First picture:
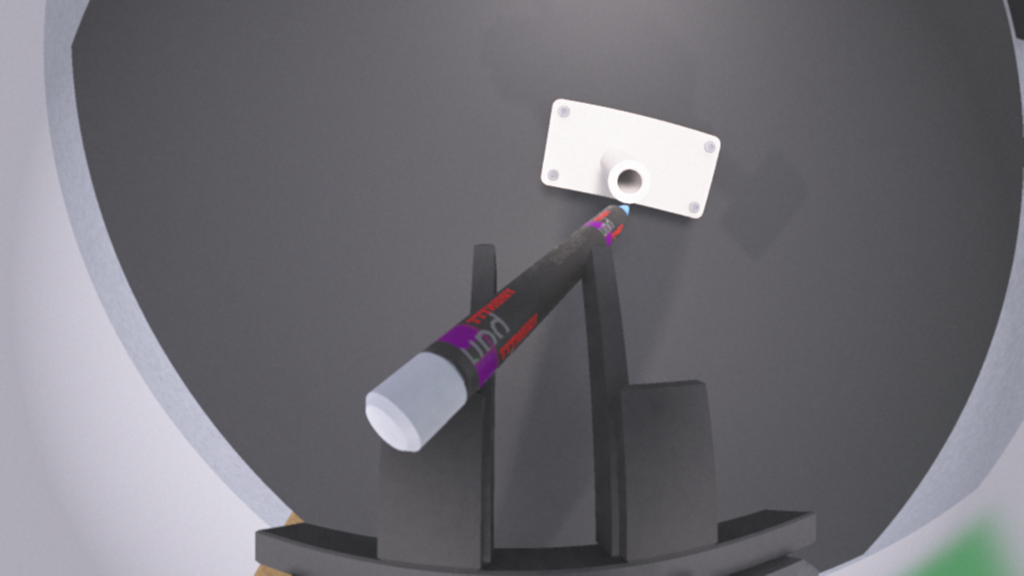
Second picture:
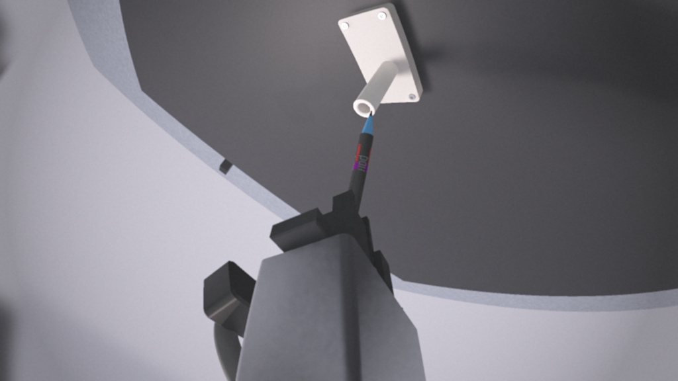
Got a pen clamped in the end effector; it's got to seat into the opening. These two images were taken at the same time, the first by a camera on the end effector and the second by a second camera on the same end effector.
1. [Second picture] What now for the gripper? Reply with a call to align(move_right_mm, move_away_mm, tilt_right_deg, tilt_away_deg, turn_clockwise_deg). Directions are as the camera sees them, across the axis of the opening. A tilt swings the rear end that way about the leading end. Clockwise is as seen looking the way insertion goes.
align(-4.8, 5.7, -17, -11, 0)
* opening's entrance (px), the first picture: [630, 182]
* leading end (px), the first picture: [628, 206]
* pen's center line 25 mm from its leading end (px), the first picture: [607, 225]
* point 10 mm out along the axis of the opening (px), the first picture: [634, 187]
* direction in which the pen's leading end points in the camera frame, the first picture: [0.50, -0.41, 0.76]
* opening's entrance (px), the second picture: [363, 108]
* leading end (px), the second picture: [371, 110]
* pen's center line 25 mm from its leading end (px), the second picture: [364, 147]
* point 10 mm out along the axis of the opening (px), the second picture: [357, 118]
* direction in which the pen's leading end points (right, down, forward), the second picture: [0.21, -0.96, 0.19]
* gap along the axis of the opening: 0.33 cm
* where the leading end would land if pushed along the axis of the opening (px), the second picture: [373, 107]
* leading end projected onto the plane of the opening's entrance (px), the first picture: [627, 203]
